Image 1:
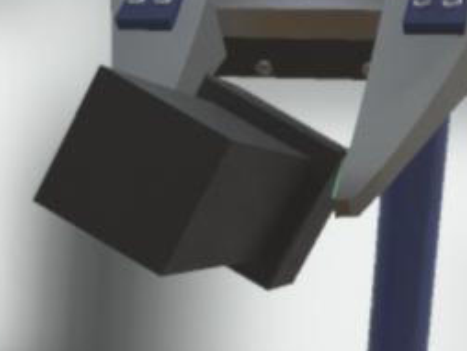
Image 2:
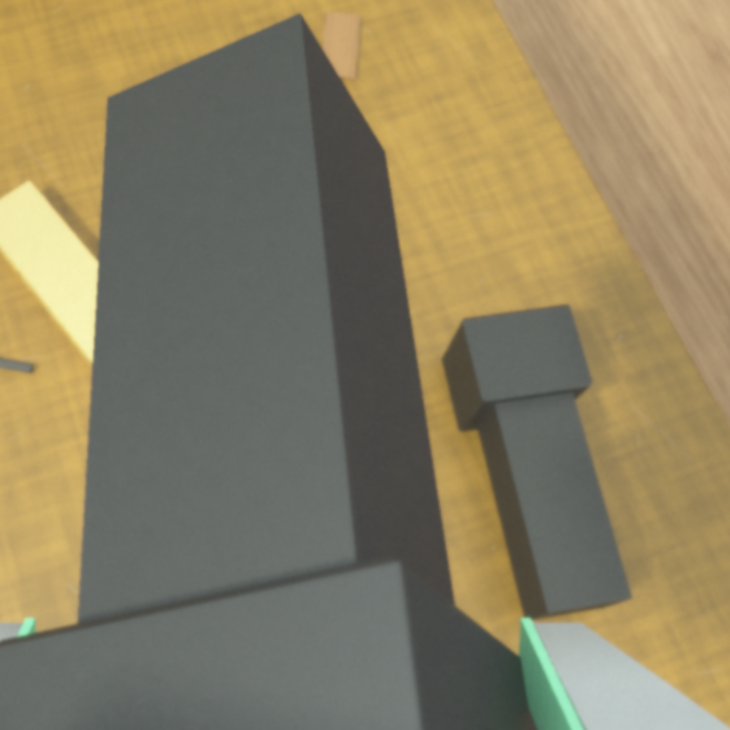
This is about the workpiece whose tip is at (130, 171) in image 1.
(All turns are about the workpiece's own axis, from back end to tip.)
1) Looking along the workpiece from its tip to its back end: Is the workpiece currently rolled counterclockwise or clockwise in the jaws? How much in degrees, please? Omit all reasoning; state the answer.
clockwise, 27°

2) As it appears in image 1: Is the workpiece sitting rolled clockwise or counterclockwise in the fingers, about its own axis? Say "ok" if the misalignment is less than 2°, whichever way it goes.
clockwise

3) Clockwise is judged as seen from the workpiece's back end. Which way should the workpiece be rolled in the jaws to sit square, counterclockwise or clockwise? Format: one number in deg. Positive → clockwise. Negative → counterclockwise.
27

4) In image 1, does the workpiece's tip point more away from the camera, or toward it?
toward

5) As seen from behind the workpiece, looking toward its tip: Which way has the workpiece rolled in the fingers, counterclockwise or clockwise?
counterclockwise
